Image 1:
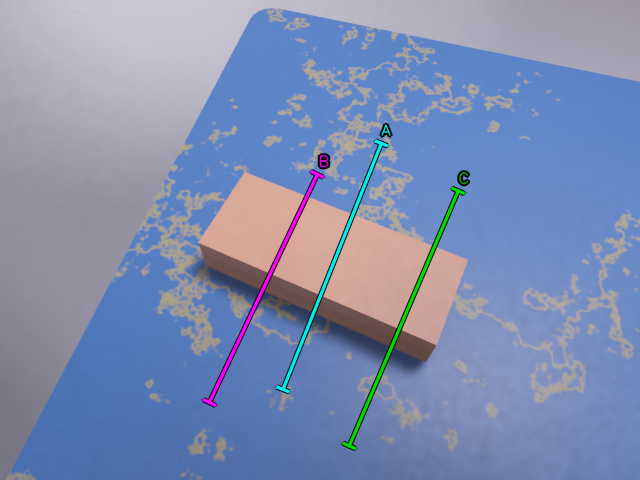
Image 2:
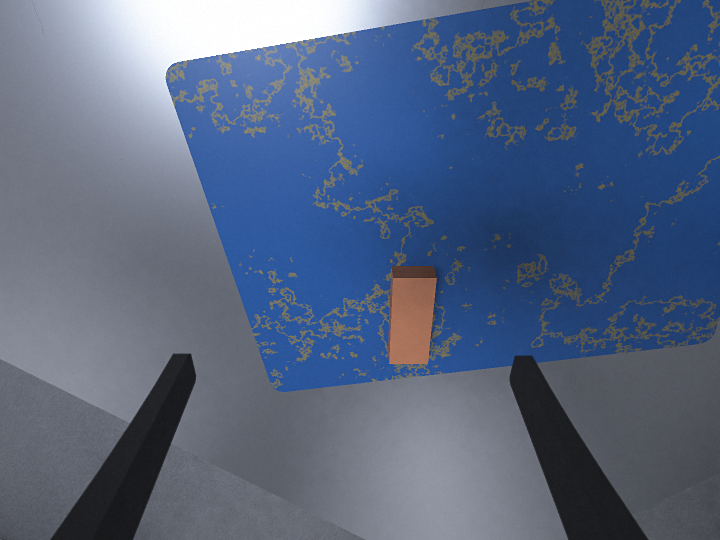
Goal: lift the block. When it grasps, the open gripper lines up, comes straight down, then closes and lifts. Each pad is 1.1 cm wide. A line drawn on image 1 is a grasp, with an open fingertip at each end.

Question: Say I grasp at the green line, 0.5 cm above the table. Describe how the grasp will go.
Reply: It's held firmly, and lifts cleanly.
